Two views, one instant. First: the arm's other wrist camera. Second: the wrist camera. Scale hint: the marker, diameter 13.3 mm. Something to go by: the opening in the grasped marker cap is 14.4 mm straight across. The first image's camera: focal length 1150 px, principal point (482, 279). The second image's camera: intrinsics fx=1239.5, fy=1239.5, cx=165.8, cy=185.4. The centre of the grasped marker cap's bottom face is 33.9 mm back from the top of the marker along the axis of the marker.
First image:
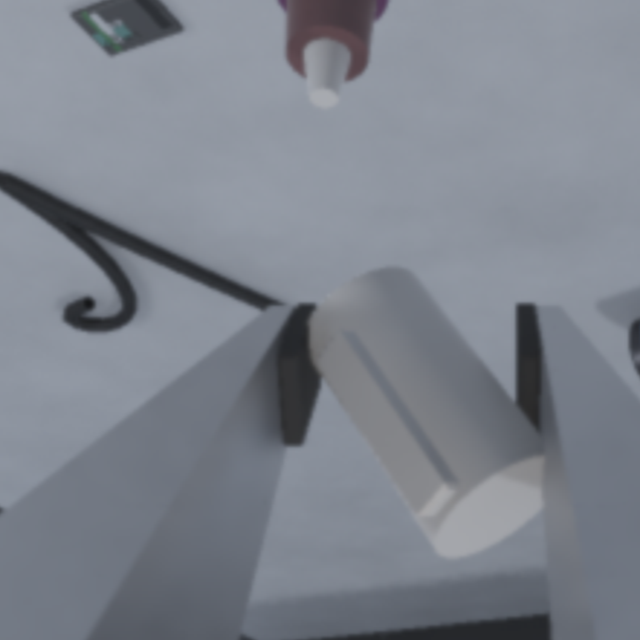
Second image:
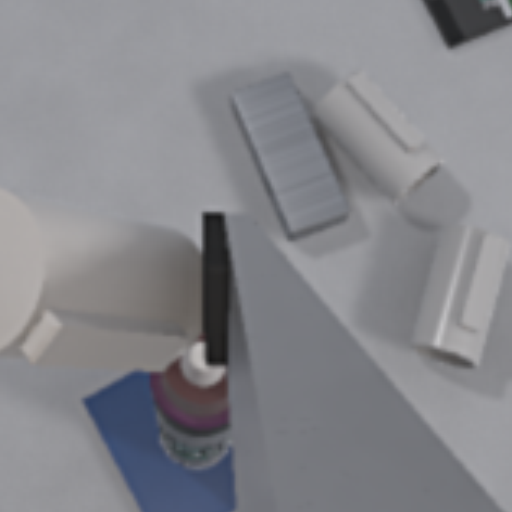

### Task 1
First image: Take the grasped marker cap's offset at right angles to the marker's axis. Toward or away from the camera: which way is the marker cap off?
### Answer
Away from the camera
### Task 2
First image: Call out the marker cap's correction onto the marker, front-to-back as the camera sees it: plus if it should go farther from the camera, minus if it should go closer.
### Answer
-1.3 mm
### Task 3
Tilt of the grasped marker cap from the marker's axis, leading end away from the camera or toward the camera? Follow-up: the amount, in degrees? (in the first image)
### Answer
Away, 11°
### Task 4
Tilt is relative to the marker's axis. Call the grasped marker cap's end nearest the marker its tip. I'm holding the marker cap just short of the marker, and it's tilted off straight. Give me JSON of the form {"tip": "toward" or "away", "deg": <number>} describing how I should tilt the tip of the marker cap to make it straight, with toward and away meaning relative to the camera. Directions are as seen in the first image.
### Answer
{"tip": "toward", "deg": 11}
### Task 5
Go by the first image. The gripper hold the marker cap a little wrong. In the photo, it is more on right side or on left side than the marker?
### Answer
Right side
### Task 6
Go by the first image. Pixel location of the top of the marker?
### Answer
(323, 98)
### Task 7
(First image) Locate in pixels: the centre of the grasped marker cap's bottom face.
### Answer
(363, 315)
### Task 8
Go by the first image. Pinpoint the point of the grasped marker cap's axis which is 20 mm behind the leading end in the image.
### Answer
(446, 432)
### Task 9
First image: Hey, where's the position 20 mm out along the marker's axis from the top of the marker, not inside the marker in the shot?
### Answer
(314, 215)
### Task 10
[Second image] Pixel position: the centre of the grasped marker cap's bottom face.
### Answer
(151, 295)
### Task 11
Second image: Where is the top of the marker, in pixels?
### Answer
(204, 356)
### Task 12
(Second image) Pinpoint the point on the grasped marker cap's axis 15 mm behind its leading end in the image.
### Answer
(76, 284)
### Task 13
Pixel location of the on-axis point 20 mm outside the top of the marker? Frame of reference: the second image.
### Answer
(206, 333)
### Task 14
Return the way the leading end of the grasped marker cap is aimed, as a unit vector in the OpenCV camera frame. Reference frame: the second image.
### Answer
[0.53, 0.15, 0.83]
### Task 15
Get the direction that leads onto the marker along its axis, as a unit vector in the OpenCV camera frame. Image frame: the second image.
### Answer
[0.01, 0.28, 0.96]
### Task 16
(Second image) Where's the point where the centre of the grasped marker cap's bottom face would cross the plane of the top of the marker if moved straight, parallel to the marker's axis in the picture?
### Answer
(157, 340)
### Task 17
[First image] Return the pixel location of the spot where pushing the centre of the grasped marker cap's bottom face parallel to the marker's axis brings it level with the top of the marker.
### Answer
(373, 108)
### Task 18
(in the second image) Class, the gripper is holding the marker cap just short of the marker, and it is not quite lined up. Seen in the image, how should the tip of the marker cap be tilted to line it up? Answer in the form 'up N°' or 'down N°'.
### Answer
down 5°
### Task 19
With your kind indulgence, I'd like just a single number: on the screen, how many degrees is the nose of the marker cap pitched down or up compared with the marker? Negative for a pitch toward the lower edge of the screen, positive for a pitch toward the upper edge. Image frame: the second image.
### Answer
+5°
